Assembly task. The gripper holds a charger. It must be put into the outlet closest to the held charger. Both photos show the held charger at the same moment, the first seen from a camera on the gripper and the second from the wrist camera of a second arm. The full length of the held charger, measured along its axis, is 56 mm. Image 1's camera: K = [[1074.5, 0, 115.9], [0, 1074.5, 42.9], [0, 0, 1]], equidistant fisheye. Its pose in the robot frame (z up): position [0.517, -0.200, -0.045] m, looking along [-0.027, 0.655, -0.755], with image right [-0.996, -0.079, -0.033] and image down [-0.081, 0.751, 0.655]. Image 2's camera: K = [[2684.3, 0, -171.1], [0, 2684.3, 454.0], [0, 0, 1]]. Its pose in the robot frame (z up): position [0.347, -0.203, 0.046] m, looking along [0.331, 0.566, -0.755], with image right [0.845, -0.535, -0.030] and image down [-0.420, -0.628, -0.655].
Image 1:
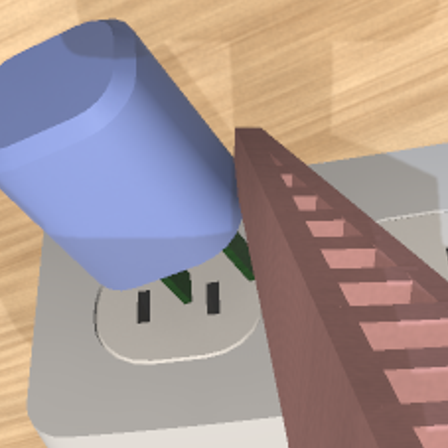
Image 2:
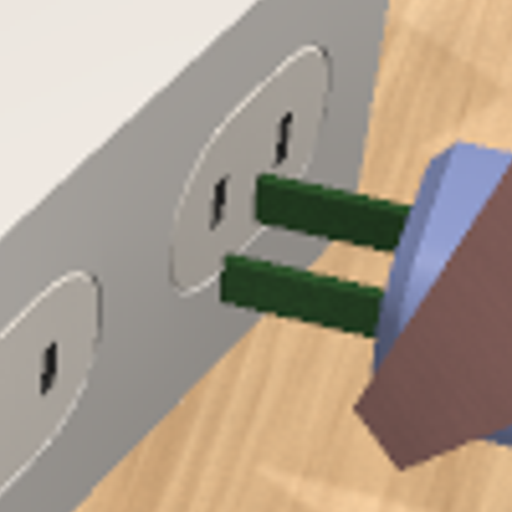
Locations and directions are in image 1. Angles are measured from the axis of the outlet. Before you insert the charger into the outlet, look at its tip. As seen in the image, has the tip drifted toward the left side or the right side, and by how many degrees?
The right side, 17 degrees
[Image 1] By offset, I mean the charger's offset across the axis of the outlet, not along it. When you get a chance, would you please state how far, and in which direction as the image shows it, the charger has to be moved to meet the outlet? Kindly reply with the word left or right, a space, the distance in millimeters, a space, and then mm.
left 8.4 mm
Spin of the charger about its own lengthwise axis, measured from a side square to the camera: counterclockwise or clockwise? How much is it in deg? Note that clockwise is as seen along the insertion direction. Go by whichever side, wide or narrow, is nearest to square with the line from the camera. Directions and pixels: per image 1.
29° clockwise
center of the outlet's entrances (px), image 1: [178, 302]
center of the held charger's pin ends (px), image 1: [220, 278]
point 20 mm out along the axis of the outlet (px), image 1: [154, 234]
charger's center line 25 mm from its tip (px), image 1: [149, 201]
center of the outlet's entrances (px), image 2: [251, 170]
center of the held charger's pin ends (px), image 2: [238, 236]
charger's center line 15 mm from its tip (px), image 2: [375, 268]
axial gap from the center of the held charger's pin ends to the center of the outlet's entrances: 4.1 mm
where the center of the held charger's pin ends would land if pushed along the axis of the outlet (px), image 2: [207, 220]
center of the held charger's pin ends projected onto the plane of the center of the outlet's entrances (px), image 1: [224, 291]
